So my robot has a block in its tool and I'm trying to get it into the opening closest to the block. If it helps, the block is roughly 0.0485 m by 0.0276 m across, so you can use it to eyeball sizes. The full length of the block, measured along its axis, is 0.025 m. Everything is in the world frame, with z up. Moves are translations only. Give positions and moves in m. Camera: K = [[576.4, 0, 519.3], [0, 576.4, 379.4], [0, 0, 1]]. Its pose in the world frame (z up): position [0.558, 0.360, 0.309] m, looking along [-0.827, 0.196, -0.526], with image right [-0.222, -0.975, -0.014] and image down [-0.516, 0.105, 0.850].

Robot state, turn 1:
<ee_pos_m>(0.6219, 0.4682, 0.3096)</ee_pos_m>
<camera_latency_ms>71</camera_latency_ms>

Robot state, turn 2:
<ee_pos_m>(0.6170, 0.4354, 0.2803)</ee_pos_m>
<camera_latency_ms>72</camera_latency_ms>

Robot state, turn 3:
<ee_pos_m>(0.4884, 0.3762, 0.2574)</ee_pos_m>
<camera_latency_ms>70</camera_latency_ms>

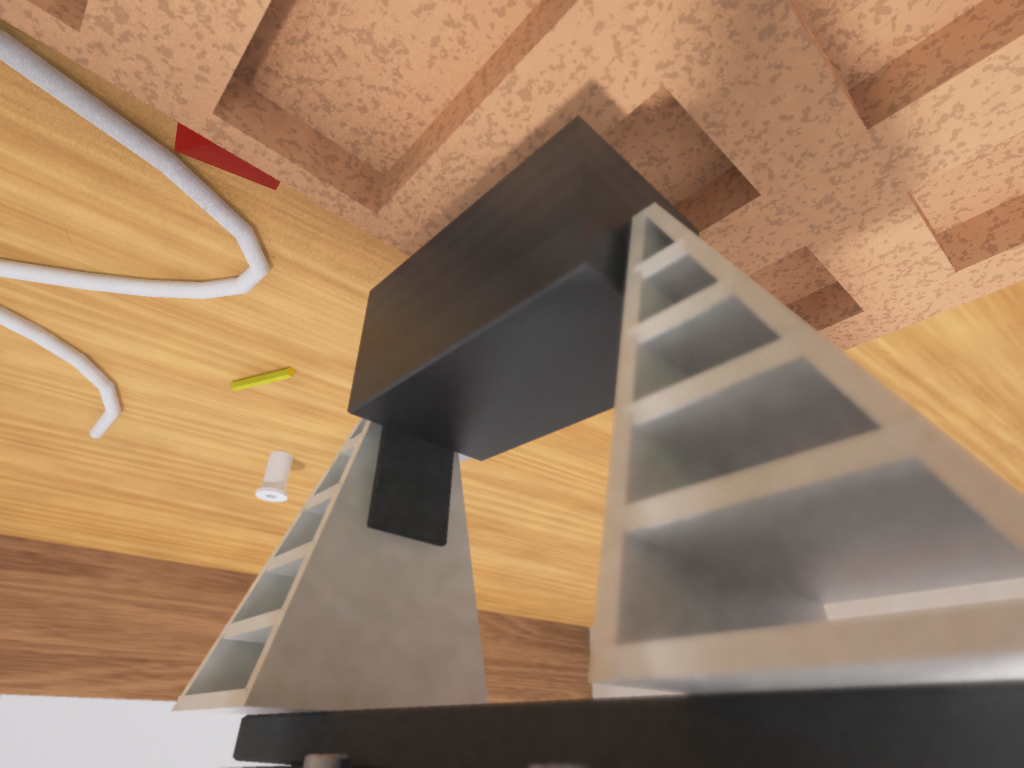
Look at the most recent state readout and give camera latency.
70 ms
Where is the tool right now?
(0.4884, 0.3762, 0.2574)
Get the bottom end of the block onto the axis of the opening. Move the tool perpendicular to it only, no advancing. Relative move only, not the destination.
(-0.0083, -0.0121, 0.0000)
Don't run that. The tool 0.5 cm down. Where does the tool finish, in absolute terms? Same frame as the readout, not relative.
(0.4884, 0.3762, 0.2524)
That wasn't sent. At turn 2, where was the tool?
(0.6170, 0.4354, 0.2803)
